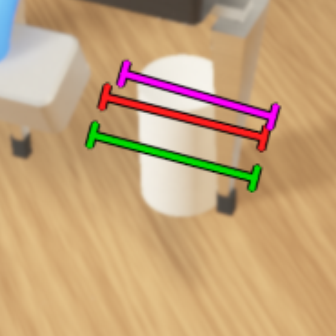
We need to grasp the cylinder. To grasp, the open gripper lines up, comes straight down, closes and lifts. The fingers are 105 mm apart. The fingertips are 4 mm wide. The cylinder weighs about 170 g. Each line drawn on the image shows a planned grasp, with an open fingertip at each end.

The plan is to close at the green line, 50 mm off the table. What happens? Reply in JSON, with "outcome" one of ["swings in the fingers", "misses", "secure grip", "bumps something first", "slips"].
{"outcome": "slips"}
